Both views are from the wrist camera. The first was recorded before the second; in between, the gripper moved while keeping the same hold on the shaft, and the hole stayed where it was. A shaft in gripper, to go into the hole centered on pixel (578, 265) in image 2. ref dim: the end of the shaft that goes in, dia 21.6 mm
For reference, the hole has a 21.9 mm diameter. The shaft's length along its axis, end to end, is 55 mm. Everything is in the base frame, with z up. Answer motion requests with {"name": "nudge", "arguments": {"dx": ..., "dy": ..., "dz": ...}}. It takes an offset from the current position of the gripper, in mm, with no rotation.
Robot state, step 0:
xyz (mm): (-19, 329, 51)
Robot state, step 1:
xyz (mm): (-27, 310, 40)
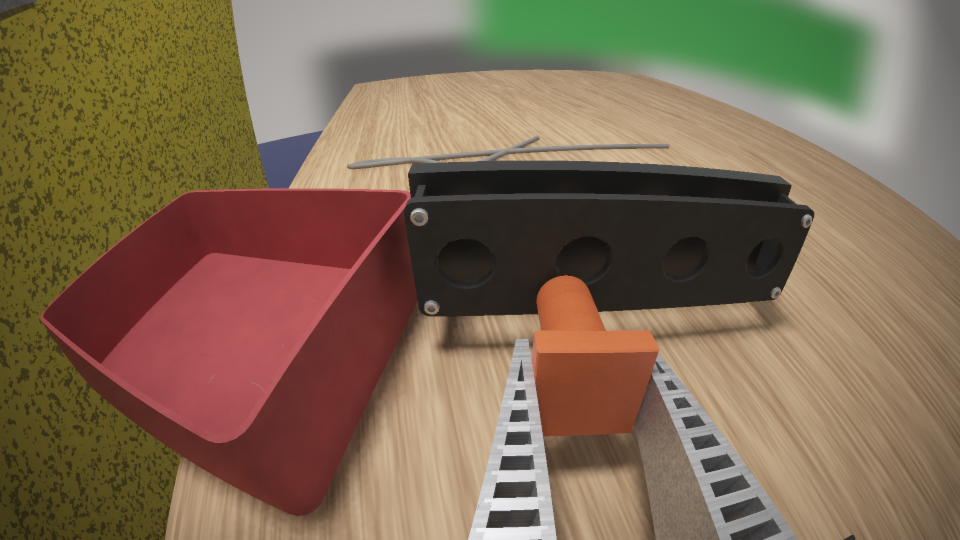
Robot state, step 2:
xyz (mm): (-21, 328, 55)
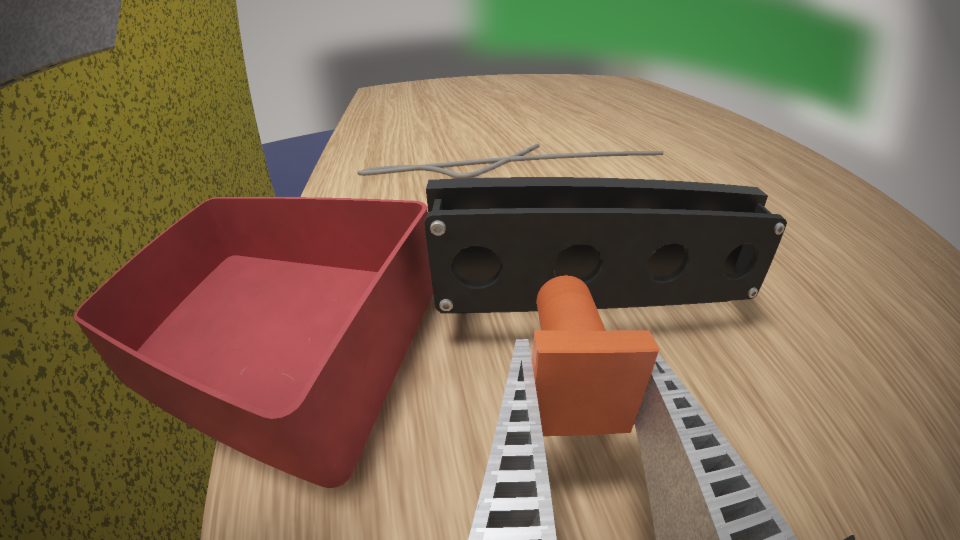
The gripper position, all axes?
(-21, 328, 55)
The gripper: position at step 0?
(-19, 329, 51)
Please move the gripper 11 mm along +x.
{"name": "nudge", "arguments": {"dx": 11, "dy": 0, "dz": 0}}
